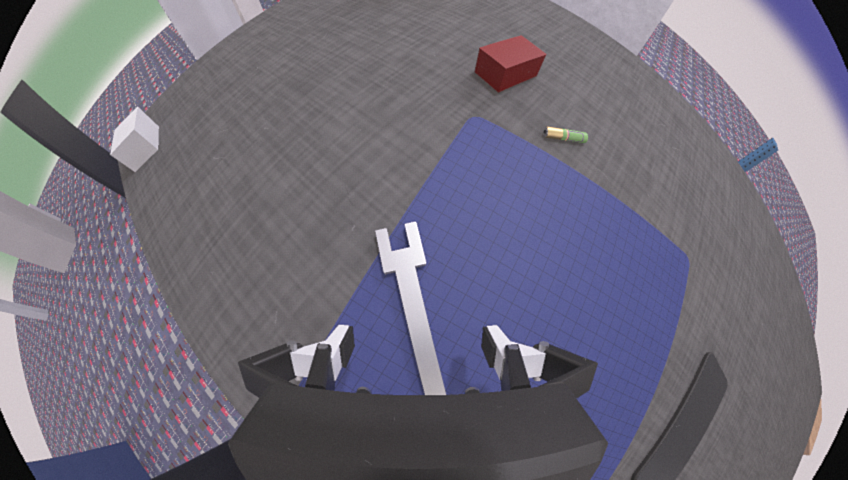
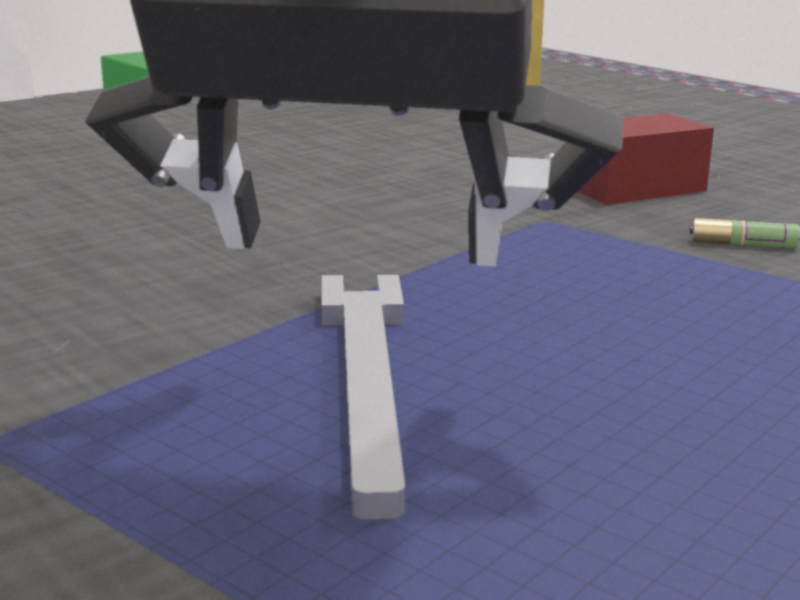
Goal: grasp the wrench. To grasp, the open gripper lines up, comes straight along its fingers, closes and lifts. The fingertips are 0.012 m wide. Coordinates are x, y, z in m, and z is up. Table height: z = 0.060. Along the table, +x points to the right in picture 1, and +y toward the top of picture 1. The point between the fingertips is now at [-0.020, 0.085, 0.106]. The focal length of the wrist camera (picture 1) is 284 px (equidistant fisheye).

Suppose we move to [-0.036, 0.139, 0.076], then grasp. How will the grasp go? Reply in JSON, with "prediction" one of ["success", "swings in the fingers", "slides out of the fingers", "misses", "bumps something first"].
{"prediction": "misses"}

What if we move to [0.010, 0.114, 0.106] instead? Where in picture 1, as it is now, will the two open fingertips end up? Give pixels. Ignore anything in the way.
[412, 283] and [532, 281]

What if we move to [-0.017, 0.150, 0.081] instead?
[371, 232] and [474, 233]

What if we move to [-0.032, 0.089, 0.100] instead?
[335, 327] and [457, 329]

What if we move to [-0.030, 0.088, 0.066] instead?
[352, 328] and [453, 329]
